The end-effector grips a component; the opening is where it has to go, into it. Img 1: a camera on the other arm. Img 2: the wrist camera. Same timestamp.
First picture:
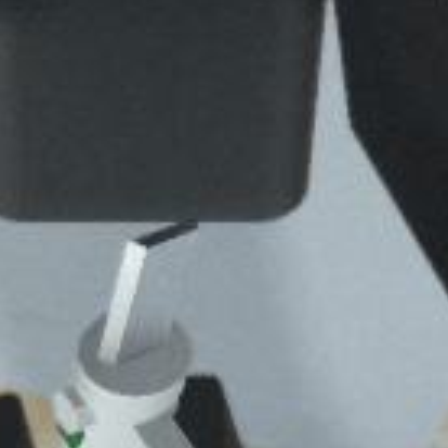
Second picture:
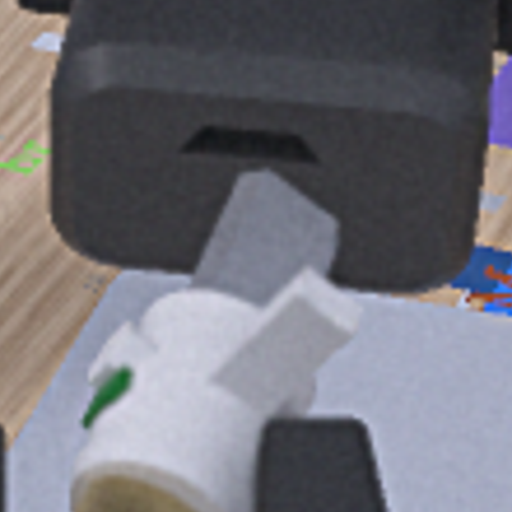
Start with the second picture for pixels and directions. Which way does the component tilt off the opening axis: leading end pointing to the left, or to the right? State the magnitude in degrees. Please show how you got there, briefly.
Leading end at (296, 201)
20 mm back along its center line: (209, 402)
If it were straight, that would be at (266, 413)
The difference has a component of 58.0 px to the left
At about 17.41 px/mm, that's 58.0 / 17.41 = 3.3 mm
Its back end leans asin(3.3 / 20) = 9° that way, so its leading end points to the right
Answer: right, 9°
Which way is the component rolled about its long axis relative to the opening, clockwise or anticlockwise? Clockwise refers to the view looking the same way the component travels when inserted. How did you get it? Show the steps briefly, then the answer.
Across its leading end, its midline runs from (250, 167) to (342, 235)
Matched to the opening, that would run from (240, 190) to (353, 212)
So it's rolled about 32° clockwise
Answer: clockwise
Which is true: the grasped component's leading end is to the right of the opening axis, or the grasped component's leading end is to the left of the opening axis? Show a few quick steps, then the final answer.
Leading end at (296, 201), opening at (251, 144)
Gap along the axis ≈ 5.6 mm
Pushed straight in, it lands at (304, 148)
Its miss has a component of 52.9 px to the right
Scale that way ≈ 15.51 px/mm
Offset = 52.9 / 15.51 = 3.4 mm
Answer: right
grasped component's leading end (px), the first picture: (168, 233)
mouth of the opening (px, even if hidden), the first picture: (130, 187)
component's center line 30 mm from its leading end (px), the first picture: (110, 441)
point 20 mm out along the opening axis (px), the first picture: (127, 338)
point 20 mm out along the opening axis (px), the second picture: (217, 345)
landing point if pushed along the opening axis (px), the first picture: (170, 188)
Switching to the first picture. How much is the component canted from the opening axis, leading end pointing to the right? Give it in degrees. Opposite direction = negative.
10
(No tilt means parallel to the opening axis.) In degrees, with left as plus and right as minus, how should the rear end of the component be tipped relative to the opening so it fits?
-10°
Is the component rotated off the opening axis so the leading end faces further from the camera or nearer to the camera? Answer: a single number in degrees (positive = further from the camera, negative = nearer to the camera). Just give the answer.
1
